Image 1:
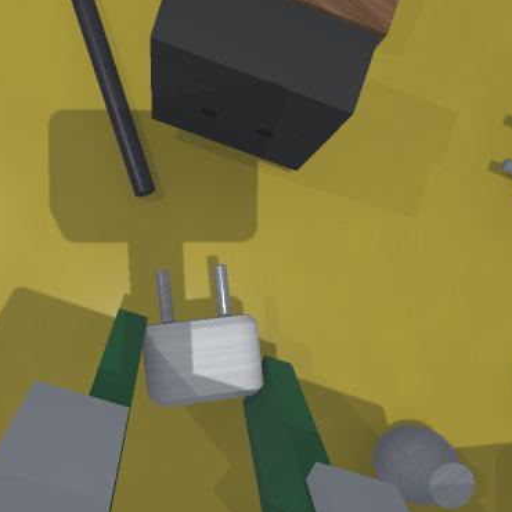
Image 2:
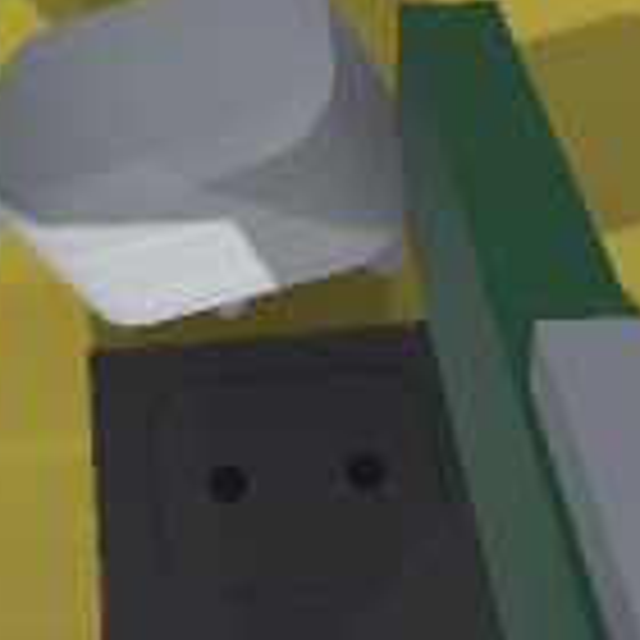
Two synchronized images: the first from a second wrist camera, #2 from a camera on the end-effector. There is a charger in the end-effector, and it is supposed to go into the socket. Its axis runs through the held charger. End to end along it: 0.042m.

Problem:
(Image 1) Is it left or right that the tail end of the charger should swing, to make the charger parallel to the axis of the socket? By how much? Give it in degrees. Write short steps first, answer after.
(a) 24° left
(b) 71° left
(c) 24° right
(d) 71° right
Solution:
Tip at (190, 267)
30 mm back along its center line: (201, 359)
If it were straight, that would be at (162, 355)
The difference has a component of 37.8 px right
At about 3.05 px/mm, that's 37.8 / 3.05 = 12.4 mm
Its tail end leans asin(12.4 / 30) = 24° that way, so its tip points left
So: a

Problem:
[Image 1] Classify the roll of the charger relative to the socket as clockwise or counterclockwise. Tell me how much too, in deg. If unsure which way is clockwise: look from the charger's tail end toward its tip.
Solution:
4° clockwise

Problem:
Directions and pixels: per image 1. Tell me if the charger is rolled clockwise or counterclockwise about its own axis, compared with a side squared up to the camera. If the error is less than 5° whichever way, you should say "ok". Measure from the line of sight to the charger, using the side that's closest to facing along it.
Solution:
Clockwise

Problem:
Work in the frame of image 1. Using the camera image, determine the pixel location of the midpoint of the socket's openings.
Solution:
(237, 123)

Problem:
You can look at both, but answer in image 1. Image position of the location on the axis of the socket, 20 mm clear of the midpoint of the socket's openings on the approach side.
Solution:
(218, 183)

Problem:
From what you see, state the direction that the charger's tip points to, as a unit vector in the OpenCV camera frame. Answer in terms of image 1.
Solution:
[-0.11, -0.99, -0.08]

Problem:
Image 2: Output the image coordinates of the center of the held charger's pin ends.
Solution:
(308, 281)

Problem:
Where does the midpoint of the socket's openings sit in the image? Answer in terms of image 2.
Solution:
(297, 476)

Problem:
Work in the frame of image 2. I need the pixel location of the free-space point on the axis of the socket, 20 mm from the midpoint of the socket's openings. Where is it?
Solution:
(301, 404)

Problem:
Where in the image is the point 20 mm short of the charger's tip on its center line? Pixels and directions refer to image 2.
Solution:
(236, 192)

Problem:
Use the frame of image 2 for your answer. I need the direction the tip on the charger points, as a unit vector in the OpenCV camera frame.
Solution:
[0.44, 0.57, 0.70]

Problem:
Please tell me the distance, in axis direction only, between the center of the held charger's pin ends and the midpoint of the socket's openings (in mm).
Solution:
48.4

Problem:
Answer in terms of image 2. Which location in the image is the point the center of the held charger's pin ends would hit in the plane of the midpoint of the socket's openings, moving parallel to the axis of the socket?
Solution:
(296, 476)

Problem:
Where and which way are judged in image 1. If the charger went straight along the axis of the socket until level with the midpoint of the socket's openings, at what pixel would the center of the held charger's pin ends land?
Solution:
(237, 123)

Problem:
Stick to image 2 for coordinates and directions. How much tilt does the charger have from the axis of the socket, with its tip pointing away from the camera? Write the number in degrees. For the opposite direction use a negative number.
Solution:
4
